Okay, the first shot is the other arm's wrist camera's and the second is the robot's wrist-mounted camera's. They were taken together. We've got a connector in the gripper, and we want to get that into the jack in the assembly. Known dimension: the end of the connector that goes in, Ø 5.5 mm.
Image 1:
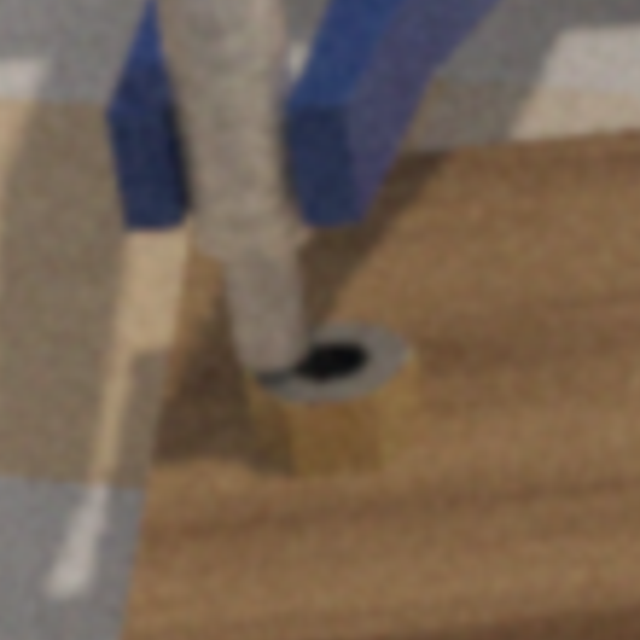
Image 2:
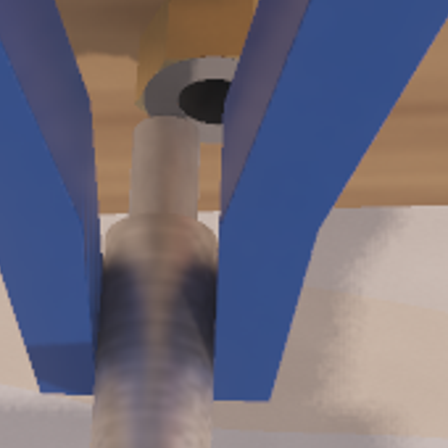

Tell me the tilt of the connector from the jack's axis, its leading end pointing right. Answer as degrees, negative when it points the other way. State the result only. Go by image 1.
-1
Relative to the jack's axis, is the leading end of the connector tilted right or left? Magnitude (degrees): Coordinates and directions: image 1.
left, 1°
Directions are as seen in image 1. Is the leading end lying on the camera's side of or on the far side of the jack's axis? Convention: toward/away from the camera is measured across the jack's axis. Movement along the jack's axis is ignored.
camera's side
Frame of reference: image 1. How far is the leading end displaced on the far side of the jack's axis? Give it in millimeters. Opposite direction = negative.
-0.7
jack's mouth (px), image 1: (330,362)
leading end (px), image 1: (274,359)
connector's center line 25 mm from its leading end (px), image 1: (229,63)
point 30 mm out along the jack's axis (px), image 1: (274,7)
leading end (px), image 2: (167,126)
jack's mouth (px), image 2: (216,101)
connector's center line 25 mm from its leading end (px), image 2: (153,402)
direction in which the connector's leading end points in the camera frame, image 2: [0.04, -0.89, 0.46]
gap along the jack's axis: 1.5 mm
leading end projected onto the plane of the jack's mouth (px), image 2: (168,112)
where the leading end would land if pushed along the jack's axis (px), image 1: (277,375)
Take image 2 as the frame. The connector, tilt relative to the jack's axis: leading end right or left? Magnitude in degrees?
left, 1°
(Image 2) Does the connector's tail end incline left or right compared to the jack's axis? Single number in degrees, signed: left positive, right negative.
-1
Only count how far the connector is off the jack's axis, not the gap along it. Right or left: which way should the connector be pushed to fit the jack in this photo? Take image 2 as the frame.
It should be pushed to the right.
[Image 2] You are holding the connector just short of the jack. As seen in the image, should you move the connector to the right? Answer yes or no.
Yes
